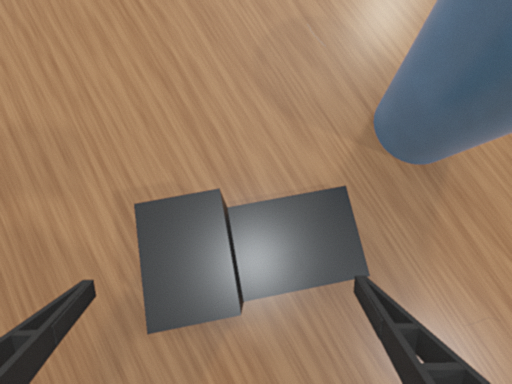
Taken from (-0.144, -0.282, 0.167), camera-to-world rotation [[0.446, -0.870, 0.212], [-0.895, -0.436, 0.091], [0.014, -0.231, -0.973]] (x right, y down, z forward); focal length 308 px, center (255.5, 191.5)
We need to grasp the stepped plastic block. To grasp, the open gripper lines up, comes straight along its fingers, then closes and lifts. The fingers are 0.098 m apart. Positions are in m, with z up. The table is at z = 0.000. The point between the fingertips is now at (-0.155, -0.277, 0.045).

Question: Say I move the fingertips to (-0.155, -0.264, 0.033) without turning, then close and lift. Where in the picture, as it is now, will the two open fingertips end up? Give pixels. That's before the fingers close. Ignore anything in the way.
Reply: (86, 271) and (317, 267)

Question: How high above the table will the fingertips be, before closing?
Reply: 0.033 m

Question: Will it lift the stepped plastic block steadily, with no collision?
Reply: Yes

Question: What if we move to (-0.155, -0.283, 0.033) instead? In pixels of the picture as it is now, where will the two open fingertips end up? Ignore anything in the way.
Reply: (123, 293) and (358, 289)

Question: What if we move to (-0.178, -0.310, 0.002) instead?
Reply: (171, 356) and (370, 352)

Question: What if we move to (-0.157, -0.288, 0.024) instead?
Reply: (137, 300) and (359, 296)

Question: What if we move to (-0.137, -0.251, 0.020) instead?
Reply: (96, 224) and (301, 222)

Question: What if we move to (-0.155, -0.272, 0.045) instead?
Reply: (84, 281) and (342, 278)
